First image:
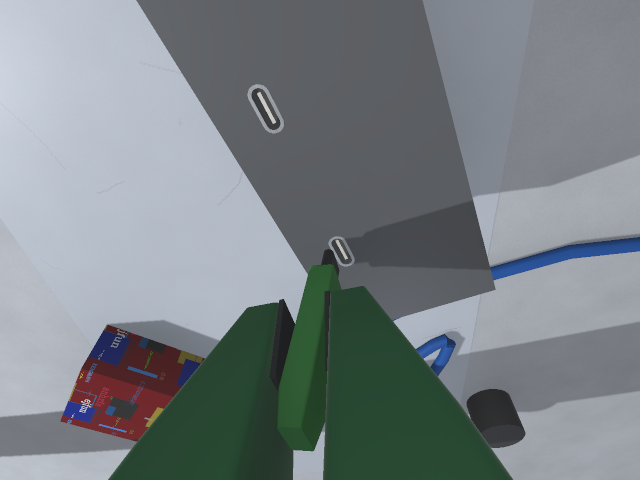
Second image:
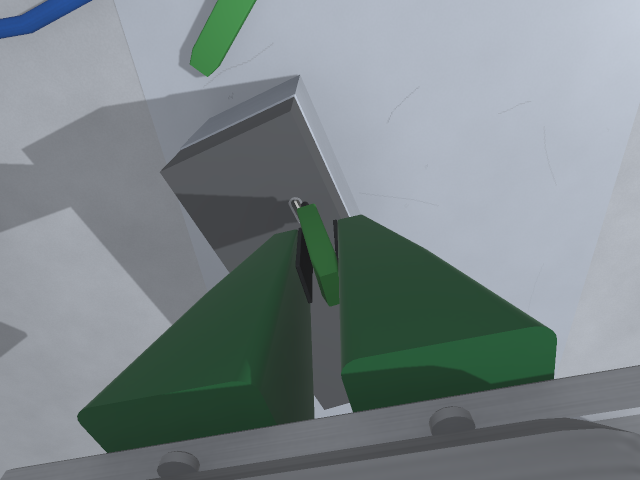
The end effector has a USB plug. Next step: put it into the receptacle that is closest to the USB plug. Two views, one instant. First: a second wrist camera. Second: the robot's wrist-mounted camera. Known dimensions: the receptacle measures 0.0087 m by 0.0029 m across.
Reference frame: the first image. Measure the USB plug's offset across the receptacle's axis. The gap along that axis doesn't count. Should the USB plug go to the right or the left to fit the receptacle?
It should go to the right.
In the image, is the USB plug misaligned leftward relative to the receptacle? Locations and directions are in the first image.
Yes
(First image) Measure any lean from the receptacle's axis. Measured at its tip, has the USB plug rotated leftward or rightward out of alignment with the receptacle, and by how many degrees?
Rightward, 9°
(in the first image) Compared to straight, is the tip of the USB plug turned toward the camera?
Yes
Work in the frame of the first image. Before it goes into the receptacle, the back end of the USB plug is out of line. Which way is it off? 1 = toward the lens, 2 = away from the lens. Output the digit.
2
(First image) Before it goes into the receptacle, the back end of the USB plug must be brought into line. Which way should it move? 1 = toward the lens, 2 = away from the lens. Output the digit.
1
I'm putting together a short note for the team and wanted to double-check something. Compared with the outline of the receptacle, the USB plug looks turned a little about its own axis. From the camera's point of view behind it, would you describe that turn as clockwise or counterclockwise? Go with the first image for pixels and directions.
Clockwise
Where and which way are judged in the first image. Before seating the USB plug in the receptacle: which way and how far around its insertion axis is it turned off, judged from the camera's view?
clockwise 10°
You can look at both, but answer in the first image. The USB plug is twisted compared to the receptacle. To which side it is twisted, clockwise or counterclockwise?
Clockwise
